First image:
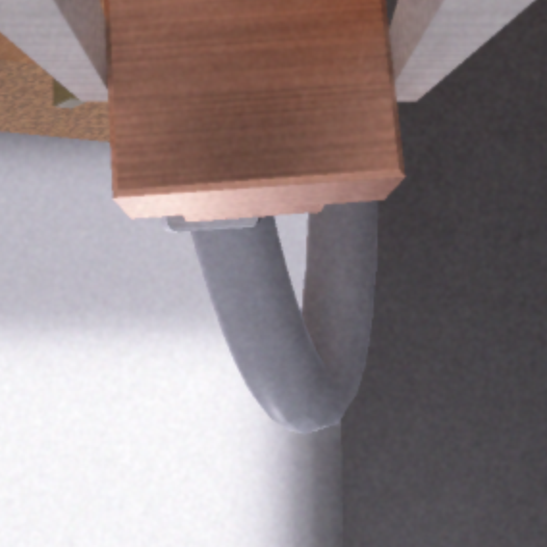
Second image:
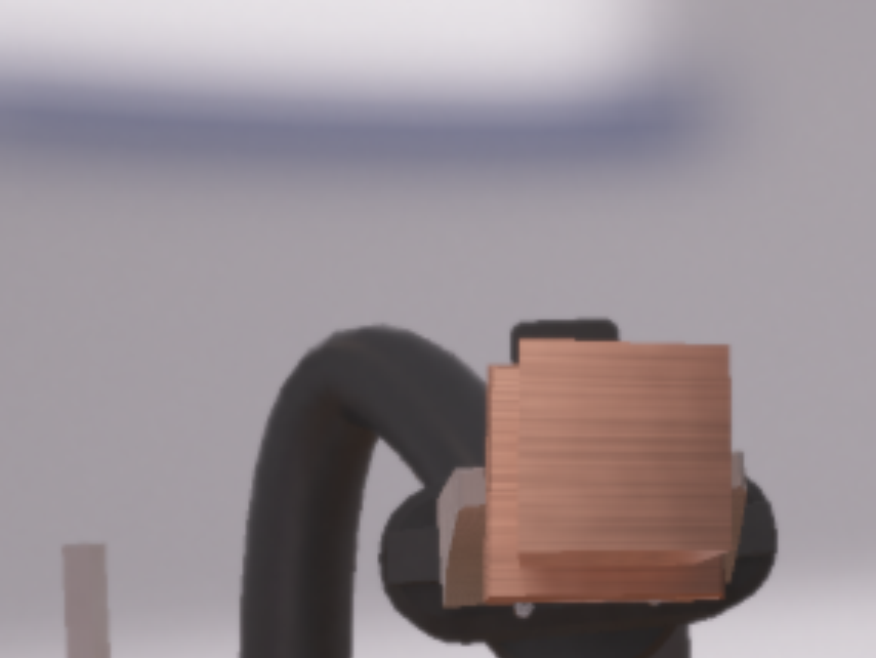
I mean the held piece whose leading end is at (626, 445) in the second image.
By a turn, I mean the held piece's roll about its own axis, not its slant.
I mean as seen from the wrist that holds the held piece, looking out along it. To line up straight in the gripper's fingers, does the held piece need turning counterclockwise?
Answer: no
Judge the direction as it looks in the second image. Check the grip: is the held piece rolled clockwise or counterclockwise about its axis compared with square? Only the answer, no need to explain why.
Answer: clockwise
